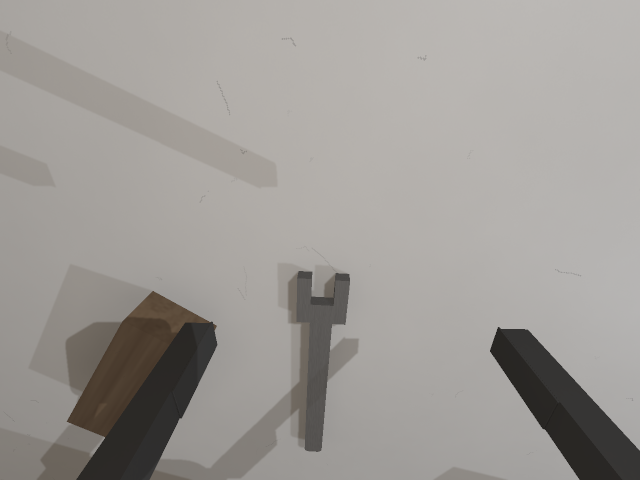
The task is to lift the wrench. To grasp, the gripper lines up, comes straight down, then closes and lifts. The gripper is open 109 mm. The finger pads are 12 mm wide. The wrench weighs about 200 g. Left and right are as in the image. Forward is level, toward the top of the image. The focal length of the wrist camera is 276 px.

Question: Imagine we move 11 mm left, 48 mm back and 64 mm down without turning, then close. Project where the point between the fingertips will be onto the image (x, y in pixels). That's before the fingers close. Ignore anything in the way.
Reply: (324, 321)

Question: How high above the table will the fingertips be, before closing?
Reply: 3 mm

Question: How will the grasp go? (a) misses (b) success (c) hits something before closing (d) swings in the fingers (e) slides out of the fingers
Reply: b

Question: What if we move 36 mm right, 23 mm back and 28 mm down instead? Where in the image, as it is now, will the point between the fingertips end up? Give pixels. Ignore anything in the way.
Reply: (415, 331)

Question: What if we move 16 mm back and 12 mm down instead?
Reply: (348, 342)

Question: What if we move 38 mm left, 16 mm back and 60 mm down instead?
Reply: (282, 284)

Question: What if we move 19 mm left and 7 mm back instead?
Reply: (304, 348)

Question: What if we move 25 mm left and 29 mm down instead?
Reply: (297, 292)

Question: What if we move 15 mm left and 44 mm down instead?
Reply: (318, 275)

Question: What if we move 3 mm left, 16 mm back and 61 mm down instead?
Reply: (339, 283)
